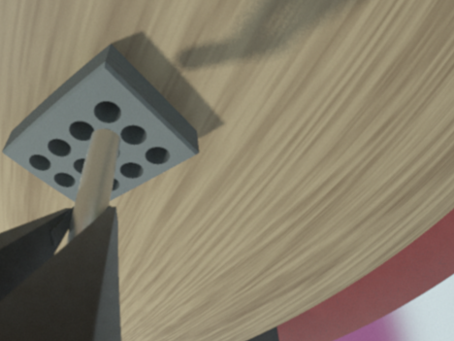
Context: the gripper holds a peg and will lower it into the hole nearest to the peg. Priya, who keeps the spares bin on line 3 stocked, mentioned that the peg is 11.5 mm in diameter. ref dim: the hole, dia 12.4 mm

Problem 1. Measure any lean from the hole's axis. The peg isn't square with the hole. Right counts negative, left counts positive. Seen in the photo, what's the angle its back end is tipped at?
2°
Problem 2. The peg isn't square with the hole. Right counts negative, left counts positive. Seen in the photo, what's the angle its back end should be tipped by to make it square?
-2°
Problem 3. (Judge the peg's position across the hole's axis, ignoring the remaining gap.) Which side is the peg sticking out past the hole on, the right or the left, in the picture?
right
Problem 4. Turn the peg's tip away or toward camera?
away
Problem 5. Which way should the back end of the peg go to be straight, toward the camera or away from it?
Toward the camera, by 8°.
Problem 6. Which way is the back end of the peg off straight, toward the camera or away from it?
Away from the camera, by 8°.
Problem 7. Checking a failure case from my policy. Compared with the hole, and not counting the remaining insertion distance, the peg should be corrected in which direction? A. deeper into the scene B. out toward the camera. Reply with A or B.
A
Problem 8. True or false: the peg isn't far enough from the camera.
True
